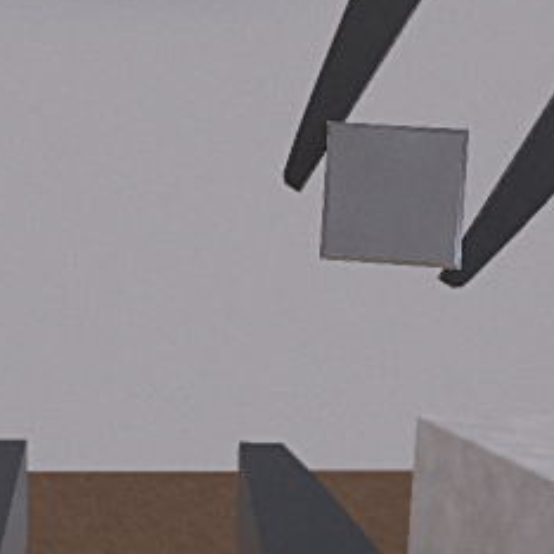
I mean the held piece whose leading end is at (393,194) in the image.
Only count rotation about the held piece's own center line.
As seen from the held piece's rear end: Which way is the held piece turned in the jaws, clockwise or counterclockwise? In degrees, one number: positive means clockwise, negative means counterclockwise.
28.2
